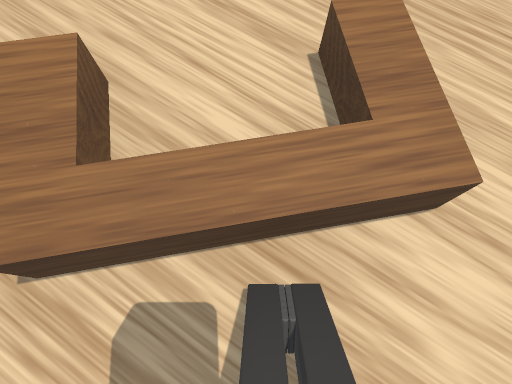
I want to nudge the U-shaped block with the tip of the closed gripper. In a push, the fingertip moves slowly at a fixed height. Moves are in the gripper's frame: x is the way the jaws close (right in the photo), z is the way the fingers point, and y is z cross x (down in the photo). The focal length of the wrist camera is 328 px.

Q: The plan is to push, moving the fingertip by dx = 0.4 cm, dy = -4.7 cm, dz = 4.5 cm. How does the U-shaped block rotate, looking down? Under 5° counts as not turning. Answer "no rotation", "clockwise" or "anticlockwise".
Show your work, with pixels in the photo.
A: The push goes from [283, 300] to [288, 129].
In the photo, it goes mostly up.
The center of mass is at [230, 152]. Projected to the push's height, it's at [231, 161].
The push's line passes right of the center of mass.
Pushing up, right of the center of mass, turns it counterclockwise.
Answer: anticlockwise

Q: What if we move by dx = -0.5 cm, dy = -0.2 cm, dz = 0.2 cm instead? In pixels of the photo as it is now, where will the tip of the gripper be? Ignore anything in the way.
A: [267, 290]
